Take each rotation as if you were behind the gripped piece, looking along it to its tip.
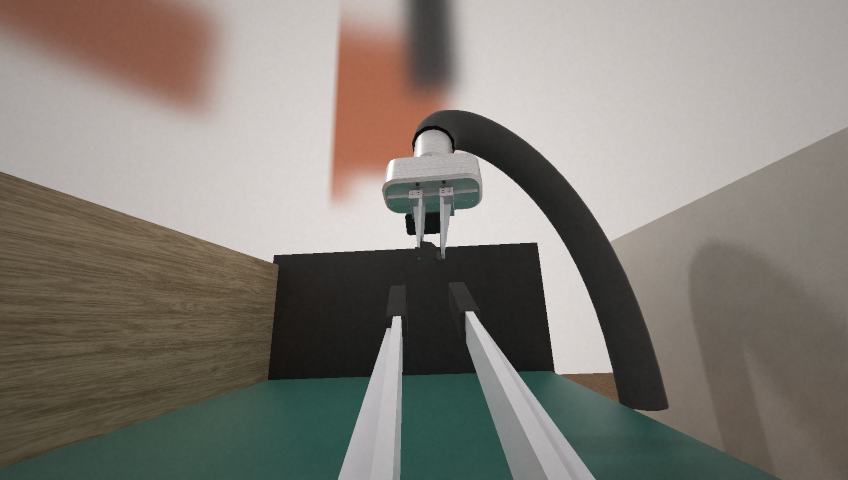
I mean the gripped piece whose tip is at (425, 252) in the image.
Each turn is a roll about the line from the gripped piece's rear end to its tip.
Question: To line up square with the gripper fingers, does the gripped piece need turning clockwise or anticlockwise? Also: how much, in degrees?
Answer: Clockwise, 11°
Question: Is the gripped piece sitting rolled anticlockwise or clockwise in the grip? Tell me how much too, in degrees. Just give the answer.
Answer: Anticlockwise, 11°
